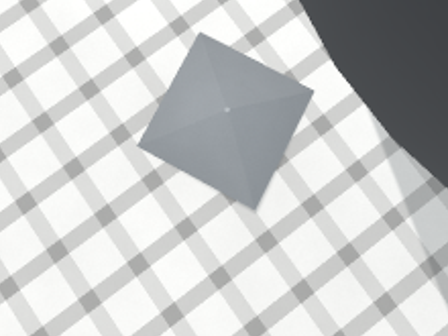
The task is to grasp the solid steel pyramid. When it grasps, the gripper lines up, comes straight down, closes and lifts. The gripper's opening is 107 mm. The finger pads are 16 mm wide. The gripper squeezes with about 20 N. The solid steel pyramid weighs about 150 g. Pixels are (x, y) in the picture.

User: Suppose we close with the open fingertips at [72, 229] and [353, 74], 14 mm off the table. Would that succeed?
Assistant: No.
